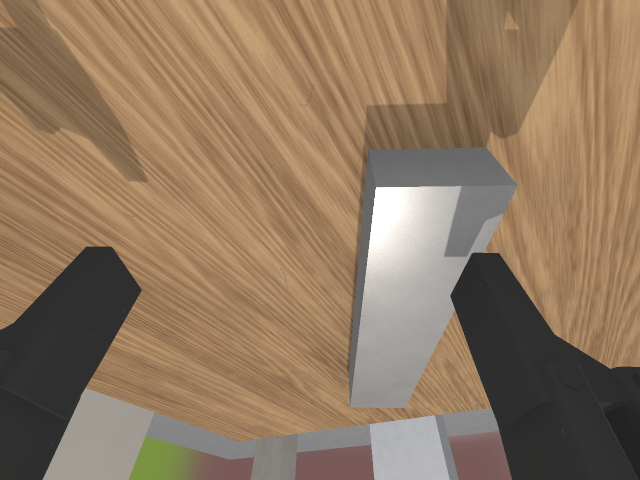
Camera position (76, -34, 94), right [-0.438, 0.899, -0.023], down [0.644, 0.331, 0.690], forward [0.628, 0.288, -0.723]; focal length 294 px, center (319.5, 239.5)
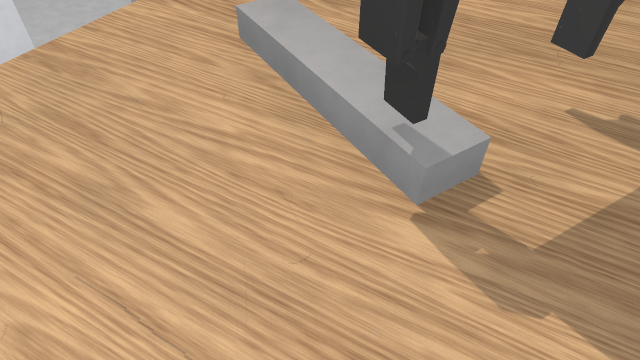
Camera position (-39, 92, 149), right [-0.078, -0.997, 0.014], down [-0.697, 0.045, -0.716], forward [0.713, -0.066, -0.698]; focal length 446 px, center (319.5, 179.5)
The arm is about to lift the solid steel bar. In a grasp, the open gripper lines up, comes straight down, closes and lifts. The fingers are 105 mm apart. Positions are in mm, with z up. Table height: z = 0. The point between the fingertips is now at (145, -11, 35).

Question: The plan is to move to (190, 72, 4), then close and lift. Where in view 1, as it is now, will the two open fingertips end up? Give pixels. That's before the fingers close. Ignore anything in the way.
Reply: (311, 318) and (497, 322)

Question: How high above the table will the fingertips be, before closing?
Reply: 4 mm

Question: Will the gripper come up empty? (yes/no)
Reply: no
